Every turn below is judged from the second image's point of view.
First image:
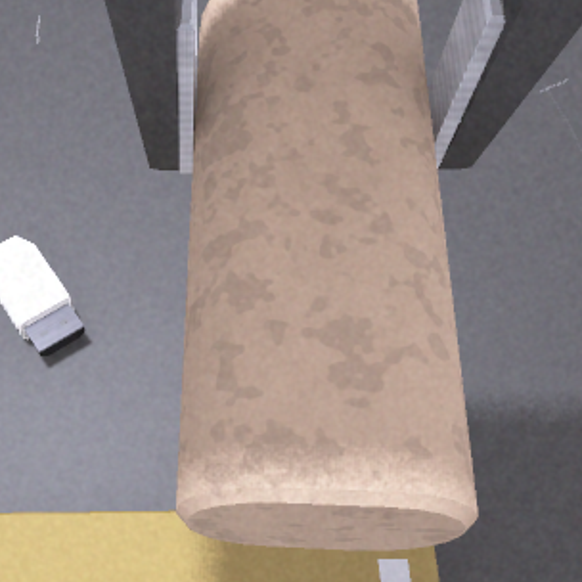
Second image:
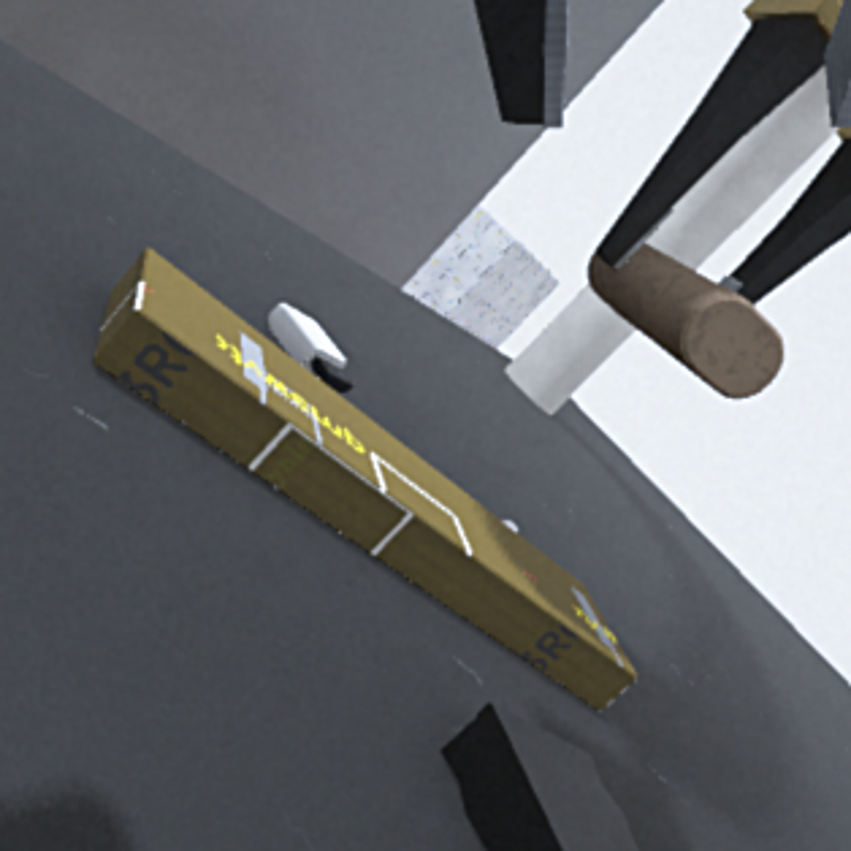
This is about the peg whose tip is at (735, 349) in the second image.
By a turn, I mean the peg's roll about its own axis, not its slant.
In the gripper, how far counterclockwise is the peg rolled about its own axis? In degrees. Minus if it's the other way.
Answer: 2.3
